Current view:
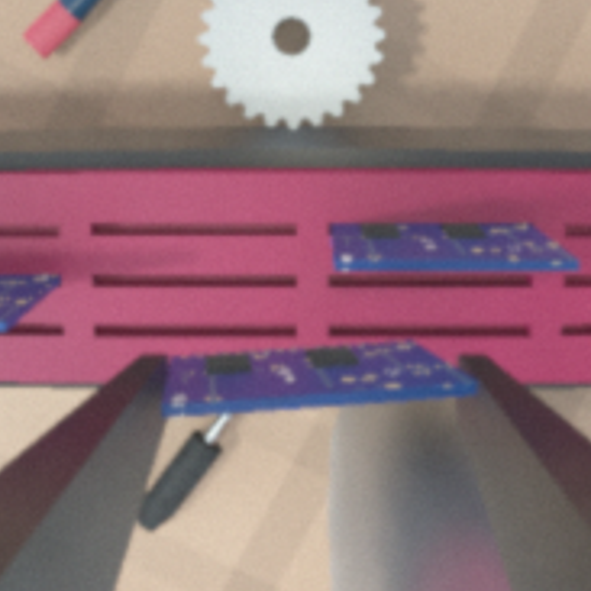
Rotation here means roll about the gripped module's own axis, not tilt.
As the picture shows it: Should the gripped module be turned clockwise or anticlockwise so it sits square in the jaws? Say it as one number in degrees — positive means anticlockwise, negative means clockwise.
-3
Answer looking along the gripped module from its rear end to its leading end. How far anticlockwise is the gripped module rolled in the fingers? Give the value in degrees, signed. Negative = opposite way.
+3
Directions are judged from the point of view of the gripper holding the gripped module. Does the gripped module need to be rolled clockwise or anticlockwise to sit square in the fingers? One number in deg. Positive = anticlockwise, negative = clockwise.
-3
